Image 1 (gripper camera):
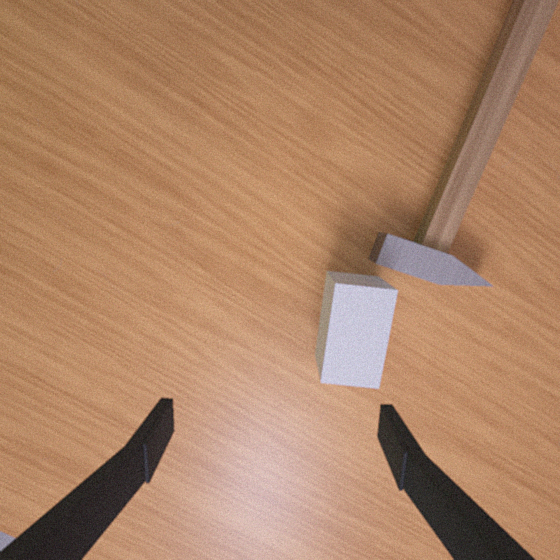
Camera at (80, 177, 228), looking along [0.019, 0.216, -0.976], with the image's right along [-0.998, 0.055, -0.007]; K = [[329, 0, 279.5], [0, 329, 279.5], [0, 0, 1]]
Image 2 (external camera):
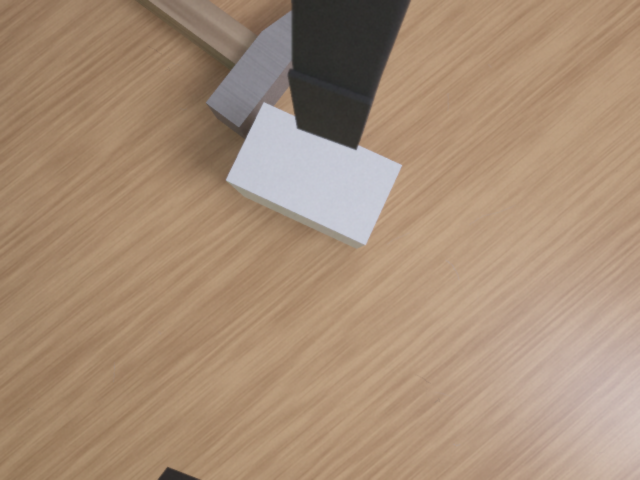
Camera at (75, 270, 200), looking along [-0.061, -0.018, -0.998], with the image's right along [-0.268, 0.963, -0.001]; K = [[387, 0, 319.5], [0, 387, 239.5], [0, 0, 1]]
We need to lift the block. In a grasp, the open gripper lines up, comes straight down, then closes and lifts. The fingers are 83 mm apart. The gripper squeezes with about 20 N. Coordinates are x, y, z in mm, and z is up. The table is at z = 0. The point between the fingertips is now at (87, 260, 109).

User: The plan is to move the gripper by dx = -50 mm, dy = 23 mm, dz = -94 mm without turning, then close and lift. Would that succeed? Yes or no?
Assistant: Yes

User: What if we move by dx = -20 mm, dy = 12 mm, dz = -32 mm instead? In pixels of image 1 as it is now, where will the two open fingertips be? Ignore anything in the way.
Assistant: (235, 393) and (398, 398)

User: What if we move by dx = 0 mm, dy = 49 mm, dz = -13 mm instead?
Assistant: (195, 488) and (369, 493)

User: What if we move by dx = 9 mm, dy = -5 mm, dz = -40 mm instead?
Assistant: (180, 359) and (339, 364)

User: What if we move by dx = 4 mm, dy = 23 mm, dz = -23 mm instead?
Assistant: (187, 427) and (356, 432)

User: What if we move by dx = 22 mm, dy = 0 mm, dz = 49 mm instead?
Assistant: (30, 532) and (345, 541)

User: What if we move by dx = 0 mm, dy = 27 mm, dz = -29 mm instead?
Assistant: (198, 426) and (361, 430)

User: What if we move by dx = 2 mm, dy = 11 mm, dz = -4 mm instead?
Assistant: (176, 432) and (371, 438)

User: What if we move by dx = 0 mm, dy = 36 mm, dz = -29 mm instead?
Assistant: (200, 442) and (361, 447)
